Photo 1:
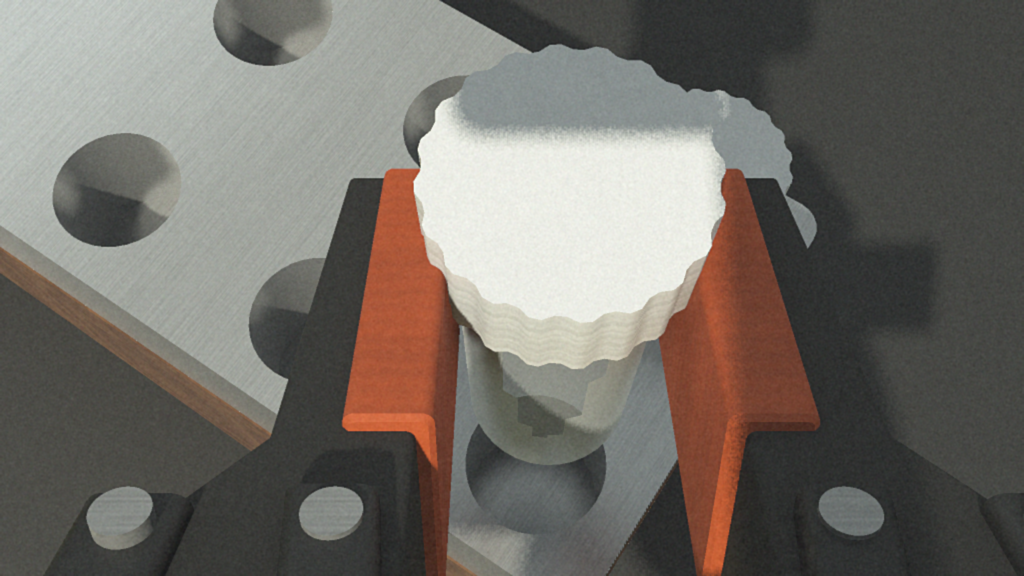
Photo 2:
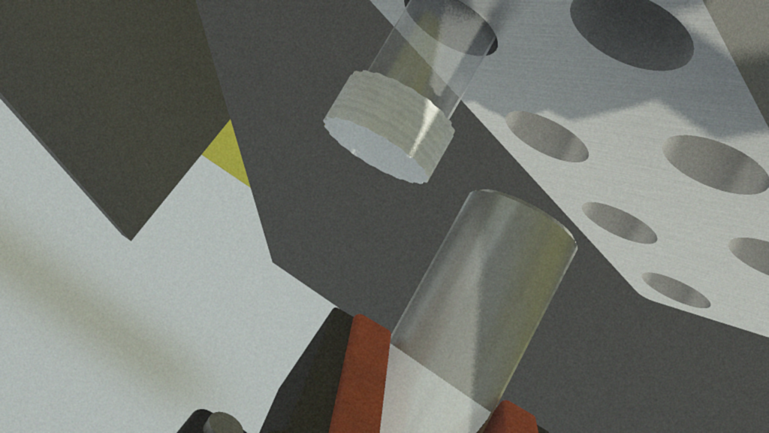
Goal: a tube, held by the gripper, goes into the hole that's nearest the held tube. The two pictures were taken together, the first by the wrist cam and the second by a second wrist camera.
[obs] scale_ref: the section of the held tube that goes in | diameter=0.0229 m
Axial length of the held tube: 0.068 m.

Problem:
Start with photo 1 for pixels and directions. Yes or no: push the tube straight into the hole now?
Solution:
Yes. It's lined up and straight, so slide it straight in.
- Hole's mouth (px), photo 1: (535, 463)
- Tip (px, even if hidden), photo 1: (547, 390)
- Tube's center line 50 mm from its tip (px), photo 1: (562, 253)
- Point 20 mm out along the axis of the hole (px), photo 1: (538, 435)
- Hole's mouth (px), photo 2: (630, 31)
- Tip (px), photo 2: (524, 218)
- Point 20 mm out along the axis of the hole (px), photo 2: (586, 114)
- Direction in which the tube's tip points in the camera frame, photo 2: [0.49, -0.85, 0.19]
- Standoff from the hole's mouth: 44.4 mm
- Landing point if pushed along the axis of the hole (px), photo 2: (625, 30)
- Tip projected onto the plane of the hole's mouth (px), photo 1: (540, 459)

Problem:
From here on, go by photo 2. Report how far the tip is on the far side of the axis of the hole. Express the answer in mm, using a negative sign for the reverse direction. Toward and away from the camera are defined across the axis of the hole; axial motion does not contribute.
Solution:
0.3
